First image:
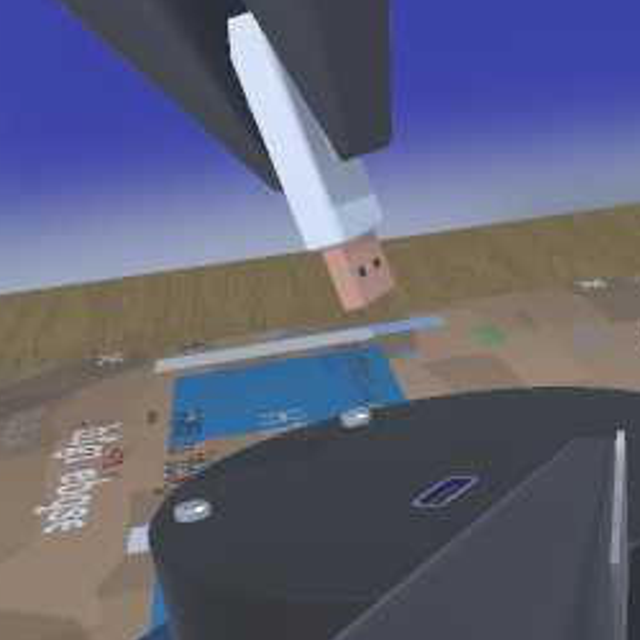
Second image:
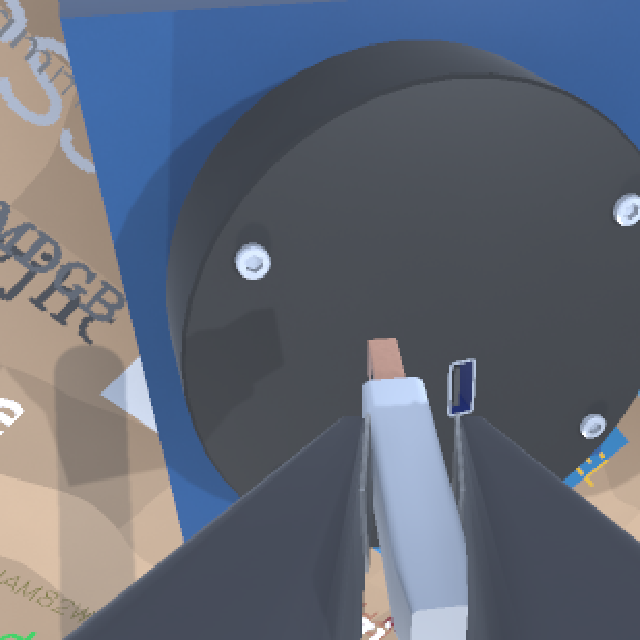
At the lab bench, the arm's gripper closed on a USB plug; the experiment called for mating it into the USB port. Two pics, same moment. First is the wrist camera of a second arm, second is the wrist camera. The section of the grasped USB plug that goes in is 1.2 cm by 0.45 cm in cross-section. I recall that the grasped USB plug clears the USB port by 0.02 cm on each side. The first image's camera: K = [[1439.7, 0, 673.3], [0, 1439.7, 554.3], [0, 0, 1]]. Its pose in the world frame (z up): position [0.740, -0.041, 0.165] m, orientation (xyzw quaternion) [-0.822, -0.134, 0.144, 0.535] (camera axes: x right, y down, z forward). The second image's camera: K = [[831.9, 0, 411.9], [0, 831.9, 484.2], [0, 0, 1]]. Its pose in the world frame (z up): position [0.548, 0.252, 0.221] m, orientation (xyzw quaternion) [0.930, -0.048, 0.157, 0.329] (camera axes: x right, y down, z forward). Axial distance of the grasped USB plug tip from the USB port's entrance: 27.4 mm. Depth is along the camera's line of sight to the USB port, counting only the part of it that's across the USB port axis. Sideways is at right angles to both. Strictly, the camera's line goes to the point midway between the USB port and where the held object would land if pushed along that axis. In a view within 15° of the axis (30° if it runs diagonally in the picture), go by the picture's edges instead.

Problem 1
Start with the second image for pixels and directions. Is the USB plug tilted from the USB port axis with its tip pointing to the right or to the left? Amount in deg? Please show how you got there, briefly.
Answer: Tip at (381, 369)
50 mm back along its center line: (435, 618)
If it were straight, that would be at (508, 581)
The difference has a component of 82.1 px to the left
At about 8.46 px/mm, that's 82.1 / 8.46 = 9.7 mm
Its back end leans asin(9.7 / 50) = 11° that way, so its tip points to the right
Answer: right, 11°
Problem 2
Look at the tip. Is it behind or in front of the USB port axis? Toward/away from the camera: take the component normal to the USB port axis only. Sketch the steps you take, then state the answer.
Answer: The second image: tip at (381, 369), USB port at (461, 388)
The first image: tip at (371, 298), USB port at (445, 491)
Let g be the gap along the axis, d the offset away from the second image's camera, and s the offset to the right in the second image
s ≈ -10.2 mm
In the second image it looks -10.1 mm out along the axis: 0.63 g + 0.78 d + 0.04 s = -10.1
In the first image it looks 37.5 mm out along the axis: 0.94 g - 0.33 d - 0.02 s = 37.5
Solving: g = 27.5 mm, d = -34.6 mm
Answer: in front
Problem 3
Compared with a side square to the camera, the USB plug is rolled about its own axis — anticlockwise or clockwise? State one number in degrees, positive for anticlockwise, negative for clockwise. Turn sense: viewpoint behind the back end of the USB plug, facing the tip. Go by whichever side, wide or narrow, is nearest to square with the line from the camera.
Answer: -10
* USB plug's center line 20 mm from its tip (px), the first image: (330, 194)
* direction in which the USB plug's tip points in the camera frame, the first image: [0.28, 0.88, 0.39]
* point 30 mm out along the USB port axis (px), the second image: (521, 471)
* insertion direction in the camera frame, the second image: [-0.32, -0.60, 0.73]
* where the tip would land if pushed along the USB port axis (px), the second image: (337, 295)
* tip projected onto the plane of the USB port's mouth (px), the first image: (395, 438)
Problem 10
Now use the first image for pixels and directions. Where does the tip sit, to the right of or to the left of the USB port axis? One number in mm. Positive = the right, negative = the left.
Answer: -7.2
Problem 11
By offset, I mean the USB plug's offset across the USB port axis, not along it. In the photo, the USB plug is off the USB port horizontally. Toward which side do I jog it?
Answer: The right side
